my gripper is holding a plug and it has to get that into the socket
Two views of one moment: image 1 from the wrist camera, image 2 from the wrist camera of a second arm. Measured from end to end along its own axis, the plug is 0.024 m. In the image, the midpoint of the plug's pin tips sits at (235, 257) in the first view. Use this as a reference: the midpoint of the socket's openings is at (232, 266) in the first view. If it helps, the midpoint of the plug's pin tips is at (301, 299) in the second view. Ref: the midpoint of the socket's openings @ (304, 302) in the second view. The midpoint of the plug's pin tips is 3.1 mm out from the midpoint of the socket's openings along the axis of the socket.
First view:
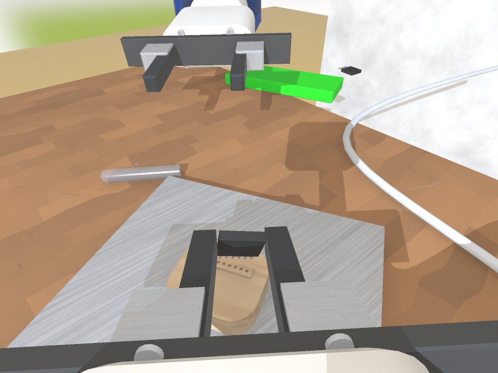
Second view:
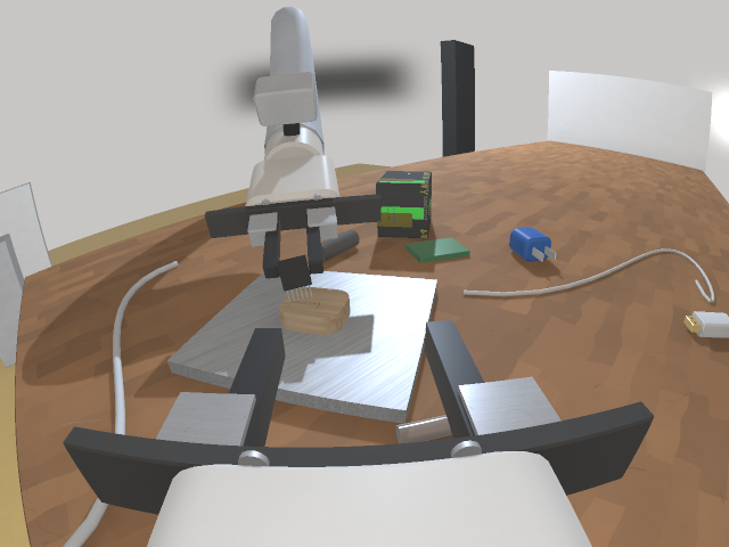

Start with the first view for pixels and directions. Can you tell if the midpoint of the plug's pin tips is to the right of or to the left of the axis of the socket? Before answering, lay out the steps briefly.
Leading end at (235, 257), socket at (232, 266)
Gap along the axis ≈ 3.1 mm
Pushed straight in, it lands at (235, 262)
Its miss has a component of 3.7 px to the right
Scale that way ≈ 2.42 px/mm
Offset = 3.7 / 2.42 = 1.5 mm
Answer: Right
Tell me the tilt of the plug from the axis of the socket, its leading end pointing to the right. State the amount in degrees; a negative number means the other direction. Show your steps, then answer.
Leading end at (235, 257)
20 mm back along its center line: (241, 239)
If it were straight, that would be at (233, 223)
The difference has a component of 6.8 px to the right
At about 2.78 px/mm, that's 6.8 / 2.78 = 2.4 mm
Its top leans asin(2.4 / 20) = 7° that way, so its leading end points to the left
Answer: -7
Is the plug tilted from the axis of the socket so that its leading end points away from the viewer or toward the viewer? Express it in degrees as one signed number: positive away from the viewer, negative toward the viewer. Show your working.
Leading end at (235, 257)
20 mm back along its center line: (241, 239)
If it were straight, that would be at (233, 223)
The difference has a component of 13.8 px toward the viewer
At about 2.08 px/mm, that's 13.8 / 2.08 = 6.6 mm
Its top leans asin(6.6 / 20) = 19° that way, so its leading end points away from the viewer
Answer: 19
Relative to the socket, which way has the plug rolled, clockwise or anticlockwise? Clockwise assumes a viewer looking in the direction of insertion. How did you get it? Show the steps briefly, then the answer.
Across its leading end, its midline runs from (219, 257) to (251, 258)
Matched to the socket, that would run from (220, 251) to (250, 264)
So it's rolled about 23° anticlockwise
Answer: Anticlockwise
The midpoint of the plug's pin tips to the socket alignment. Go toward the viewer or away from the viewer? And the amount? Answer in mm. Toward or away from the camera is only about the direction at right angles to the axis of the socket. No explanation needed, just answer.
Toward, 1.7 mm
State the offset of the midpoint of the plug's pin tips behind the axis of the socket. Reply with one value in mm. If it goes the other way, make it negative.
1.7
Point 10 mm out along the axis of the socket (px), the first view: (231, 250)
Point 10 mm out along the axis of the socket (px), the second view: (302, 286)
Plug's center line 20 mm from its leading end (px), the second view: (292, 264)
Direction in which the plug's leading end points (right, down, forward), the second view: [0.22, 0.97, 0.12]
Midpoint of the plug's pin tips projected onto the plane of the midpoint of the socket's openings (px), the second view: (301, 304)
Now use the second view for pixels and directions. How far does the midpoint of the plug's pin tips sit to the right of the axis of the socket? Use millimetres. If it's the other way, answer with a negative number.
-1.6
